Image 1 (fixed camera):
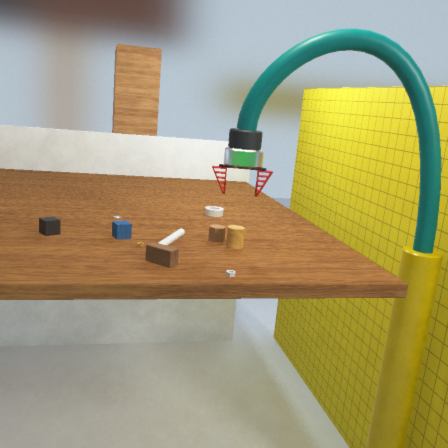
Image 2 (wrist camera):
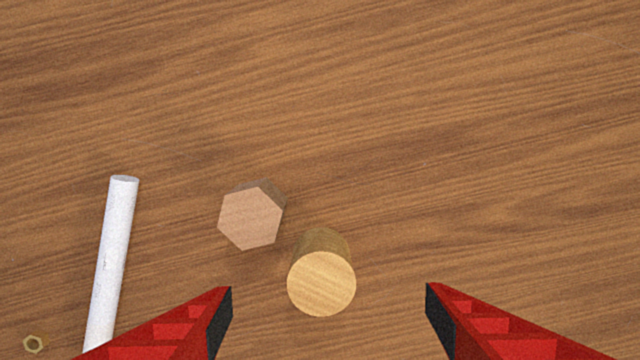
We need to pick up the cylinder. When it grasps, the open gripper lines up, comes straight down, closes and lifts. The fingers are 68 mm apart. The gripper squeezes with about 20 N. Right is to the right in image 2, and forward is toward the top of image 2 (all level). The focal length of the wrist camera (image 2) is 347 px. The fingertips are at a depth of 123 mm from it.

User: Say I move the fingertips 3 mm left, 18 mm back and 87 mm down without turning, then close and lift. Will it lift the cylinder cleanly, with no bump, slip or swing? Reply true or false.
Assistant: true

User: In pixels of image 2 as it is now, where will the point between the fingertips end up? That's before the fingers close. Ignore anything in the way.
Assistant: (320, 253)

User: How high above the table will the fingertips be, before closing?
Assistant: 26 mm

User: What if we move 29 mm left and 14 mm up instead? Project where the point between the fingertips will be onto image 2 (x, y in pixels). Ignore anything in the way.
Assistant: (237, 323)

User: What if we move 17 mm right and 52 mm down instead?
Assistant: (359, 247)

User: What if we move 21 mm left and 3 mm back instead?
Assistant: (270, 306)

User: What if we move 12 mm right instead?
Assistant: (363, 299)

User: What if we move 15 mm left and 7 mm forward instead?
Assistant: (285, 281)

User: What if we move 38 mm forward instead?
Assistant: (329, 193)

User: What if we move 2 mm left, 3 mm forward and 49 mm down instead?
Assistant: (322, 244)
